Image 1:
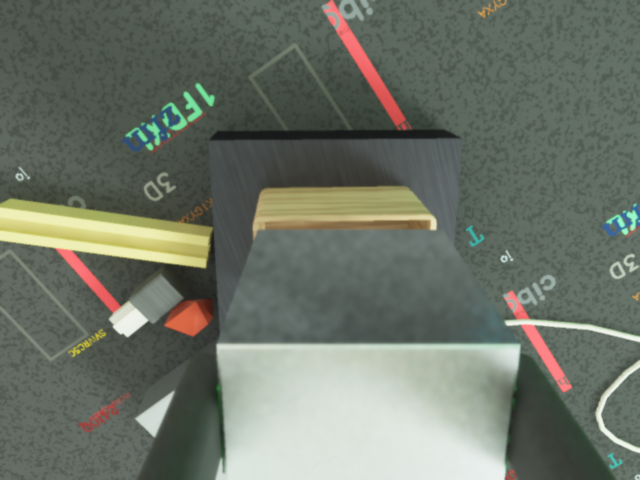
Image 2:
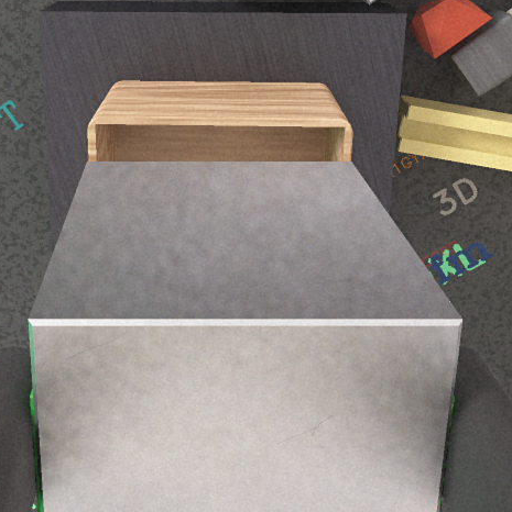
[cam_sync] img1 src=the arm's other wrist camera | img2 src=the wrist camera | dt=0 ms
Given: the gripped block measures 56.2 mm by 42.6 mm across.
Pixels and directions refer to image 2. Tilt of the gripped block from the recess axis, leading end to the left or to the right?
Left
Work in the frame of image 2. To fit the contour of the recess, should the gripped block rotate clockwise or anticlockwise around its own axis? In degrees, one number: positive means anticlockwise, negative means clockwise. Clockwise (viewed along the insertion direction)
0
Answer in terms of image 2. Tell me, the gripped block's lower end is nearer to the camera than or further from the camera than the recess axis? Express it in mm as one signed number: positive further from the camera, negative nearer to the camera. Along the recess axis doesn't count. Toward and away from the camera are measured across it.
3
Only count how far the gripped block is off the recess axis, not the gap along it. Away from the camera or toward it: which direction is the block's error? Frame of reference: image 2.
Away from the camera.
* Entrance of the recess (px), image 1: (344, 282)
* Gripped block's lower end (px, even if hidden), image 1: (349, 293)
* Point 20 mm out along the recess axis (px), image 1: (350, 306)
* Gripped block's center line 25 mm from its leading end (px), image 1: (353, 330)
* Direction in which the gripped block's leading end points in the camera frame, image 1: [0.00, -0.31, 0.95]
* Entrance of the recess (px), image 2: (217, 214)
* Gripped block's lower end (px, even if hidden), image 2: (217, 252)
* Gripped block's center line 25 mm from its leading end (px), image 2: (223, 303)
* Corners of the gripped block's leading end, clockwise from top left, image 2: (90, 163), (347, 163), (336, 336), (96, 336)
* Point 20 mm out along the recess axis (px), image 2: (217, 247)
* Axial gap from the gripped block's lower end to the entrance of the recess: 16 mm
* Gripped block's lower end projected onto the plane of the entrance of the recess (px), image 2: (218, 225)
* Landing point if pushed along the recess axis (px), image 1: (344, 274)
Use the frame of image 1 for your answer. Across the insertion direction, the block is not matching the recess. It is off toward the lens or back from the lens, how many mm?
Toward the lens, 3 mm.
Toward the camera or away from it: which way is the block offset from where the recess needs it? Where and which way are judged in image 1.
Toward
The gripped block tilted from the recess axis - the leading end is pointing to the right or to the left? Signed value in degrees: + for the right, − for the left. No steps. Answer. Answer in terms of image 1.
3
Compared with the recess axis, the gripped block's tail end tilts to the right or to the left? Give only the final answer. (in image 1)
Left
